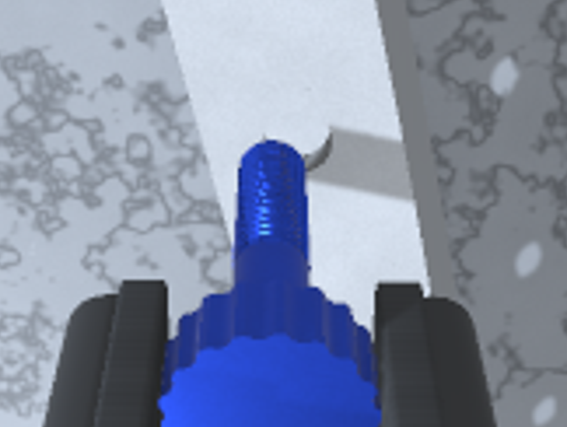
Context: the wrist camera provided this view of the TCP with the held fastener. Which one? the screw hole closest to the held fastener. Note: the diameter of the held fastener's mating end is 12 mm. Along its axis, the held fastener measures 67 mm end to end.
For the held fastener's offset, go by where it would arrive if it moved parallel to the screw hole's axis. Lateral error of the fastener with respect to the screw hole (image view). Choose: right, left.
Left
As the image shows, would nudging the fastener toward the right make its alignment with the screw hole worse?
No
